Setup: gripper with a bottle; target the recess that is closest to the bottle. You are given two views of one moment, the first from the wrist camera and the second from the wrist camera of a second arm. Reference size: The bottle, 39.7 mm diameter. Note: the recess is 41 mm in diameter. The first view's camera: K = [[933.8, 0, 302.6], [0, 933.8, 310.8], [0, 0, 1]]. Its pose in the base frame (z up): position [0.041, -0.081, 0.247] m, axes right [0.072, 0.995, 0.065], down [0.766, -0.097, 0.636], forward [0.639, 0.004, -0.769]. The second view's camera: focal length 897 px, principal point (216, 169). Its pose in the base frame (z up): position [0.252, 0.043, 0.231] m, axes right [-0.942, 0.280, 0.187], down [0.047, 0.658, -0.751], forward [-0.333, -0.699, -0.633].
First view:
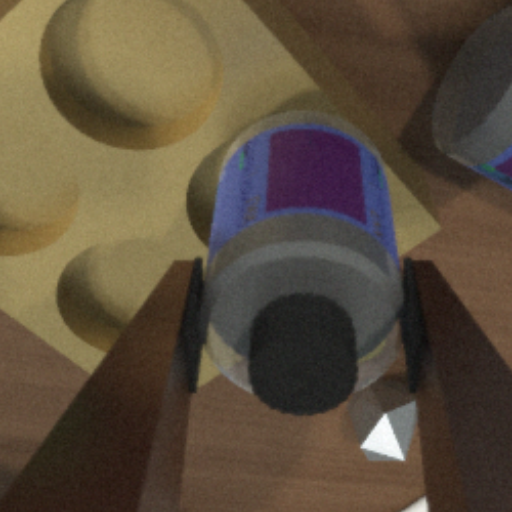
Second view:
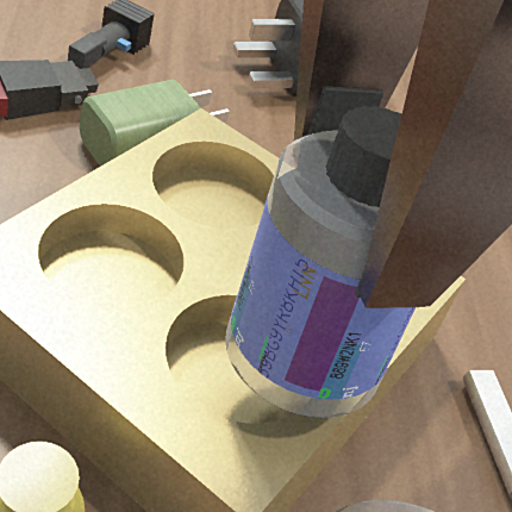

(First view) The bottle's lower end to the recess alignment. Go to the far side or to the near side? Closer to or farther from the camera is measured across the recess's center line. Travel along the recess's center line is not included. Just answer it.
far side
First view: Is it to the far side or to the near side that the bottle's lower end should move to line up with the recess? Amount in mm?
10.7 mm to the far side
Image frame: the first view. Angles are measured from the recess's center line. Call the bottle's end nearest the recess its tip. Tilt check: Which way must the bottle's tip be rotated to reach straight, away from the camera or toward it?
The tip must be rotated 2.2° toward the camera.
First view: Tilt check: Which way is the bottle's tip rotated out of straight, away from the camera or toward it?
The tip is rotated 2.2° away from the camera.
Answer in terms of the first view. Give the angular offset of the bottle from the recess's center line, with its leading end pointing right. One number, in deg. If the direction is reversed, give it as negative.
3.6
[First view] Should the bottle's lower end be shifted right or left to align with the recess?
left
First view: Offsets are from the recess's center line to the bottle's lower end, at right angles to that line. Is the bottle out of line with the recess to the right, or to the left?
right
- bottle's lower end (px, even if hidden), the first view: (303, 183)
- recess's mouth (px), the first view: (267, 204)
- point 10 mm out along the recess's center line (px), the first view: (269, 226)
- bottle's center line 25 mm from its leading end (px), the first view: (303, 241)
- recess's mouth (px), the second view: (243, 355)
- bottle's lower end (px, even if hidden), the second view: (301, 357)
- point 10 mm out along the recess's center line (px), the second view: (251, 330)
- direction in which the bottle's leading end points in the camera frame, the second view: [-0.21, 0.79, 0.57]
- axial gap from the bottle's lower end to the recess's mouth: 9.0 mm
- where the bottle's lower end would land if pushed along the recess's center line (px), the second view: (292, 379)
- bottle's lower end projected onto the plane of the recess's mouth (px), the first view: (300, 164)
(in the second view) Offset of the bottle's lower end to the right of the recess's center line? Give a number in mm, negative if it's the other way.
14.0
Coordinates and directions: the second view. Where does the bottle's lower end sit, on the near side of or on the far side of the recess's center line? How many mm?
1.4 mm to the near side
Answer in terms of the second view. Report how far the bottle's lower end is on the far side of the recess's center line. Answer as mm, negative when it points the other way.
-1.4
